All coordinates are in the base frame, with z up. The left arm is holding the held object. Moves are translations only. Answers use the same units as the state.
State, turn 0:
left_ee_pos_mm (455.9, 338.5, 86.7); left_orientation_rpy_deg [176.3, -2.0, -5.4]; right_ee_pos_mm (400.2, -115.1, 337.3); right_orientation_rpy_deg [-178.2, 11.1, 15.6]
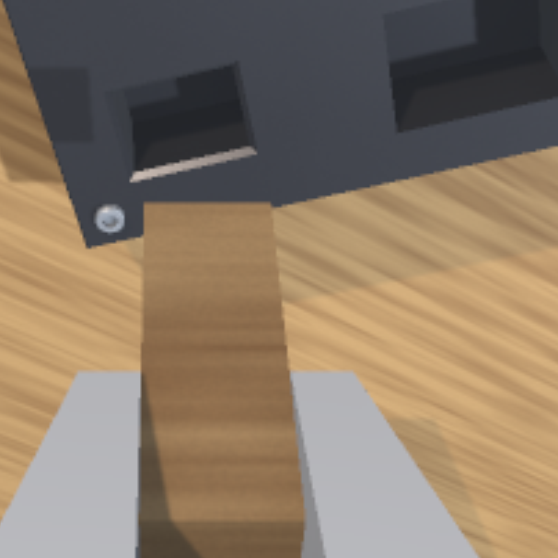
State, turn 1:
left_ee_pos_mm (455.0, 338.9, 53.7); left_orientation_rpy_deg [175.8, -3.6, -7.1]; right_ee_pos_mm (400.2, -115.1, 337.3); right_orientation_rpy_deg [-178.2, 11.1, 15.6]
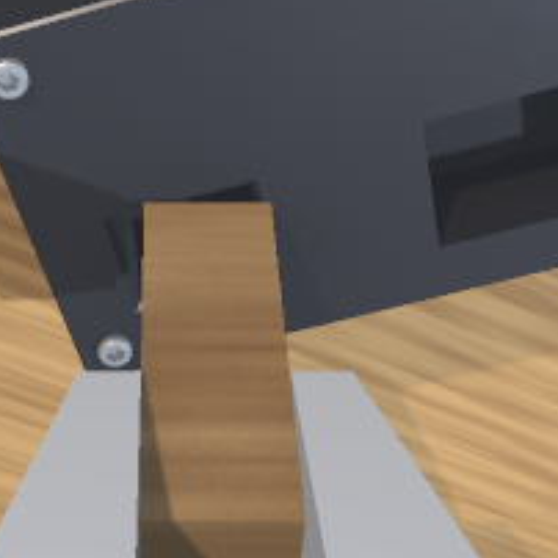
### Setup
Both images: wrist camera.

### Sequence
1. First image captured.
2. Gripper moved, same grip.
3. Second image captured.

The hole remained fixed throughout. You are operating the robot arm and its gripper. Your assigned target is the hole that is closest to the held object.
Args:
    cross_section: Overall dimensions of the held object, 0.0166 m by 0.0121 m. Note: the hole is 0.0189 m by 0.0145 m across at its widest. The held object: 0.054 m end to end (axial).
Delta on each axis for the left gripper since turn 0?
(-0.9, 0.4, -33.0)
